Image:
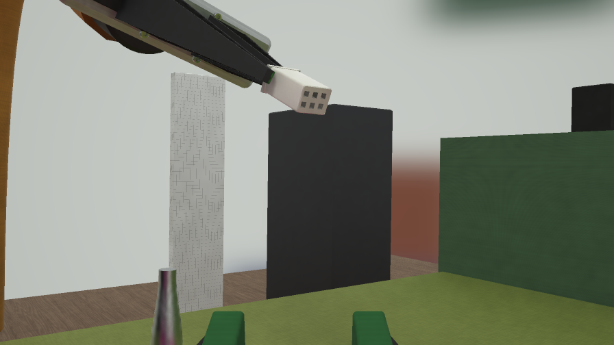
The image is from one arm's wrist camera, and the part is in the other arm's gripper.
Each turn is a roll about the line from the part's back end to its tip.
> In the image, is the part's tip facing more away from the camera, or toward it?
Toward

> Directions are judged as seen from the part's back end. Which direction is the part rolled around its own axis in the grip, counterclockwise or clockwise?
Clockwise
